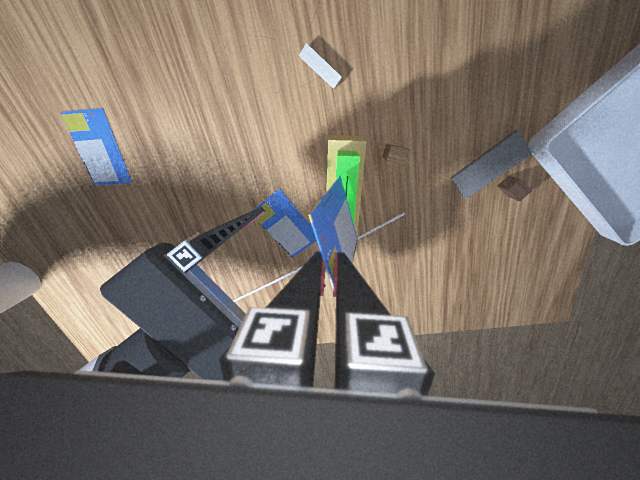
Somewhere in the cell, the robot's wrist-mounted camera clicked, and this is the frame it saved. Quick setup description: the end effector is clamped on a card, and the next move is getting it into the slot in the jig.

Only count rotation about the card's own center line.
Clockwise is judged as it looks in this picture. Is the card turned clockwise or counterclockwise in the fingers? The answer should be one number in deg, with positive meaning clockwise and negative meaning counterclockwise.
-19
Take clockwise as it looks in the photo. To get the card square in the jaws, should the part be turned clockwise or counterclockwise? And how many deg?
Clockwise, 19°
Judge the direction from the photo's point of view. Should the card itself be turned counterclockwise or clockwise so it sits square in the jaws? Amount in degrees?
Clockwise, 19°
